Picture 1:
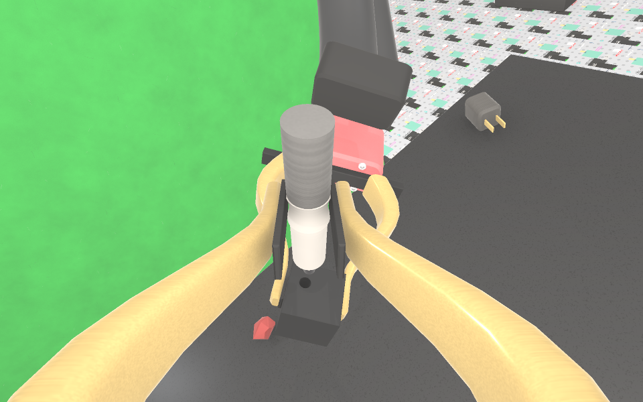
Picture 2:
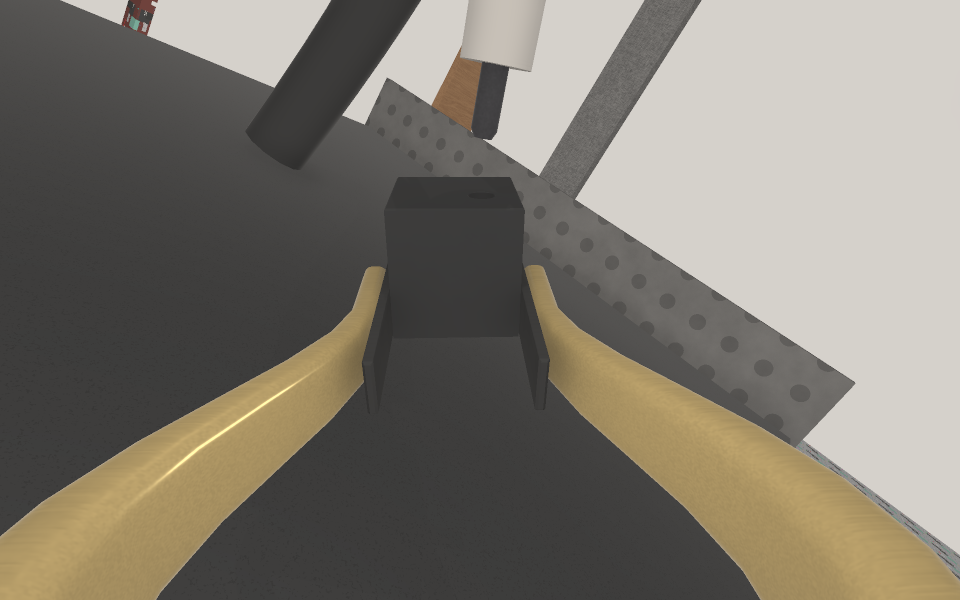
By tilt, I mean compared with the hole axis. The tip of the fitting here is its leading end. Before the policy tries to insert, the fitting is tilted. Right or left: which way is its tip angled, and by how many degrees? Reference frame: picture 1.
Right, 10 degrees
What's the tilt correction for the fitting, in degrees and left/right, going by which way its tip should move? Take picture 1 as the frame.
10° left
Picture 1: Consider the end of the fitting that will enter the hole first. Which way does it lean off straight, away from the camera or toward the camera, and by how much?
Away from the camera, 4°
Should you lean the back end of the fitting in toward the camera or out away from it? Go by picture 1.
away
